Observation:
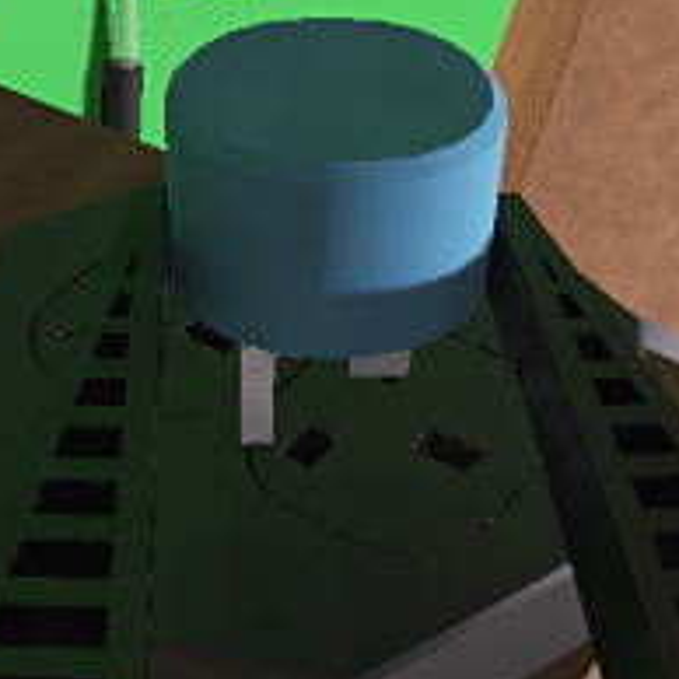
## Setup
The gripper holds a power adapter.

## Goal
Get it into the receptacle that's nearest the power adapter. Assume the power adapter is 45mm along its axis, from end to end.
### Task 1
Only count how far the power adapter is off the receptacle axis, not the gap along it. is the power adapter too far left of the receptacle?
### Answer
yes
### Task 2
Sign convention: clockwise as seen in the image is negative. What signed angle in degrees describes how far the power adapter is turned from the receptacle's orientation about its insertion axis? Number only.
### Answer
39
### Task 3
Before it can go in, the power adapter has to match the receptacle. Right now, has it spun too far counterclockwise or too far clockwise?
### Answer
counterclockwise
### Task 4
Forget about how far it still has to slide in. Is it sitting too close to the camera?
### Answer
Yes
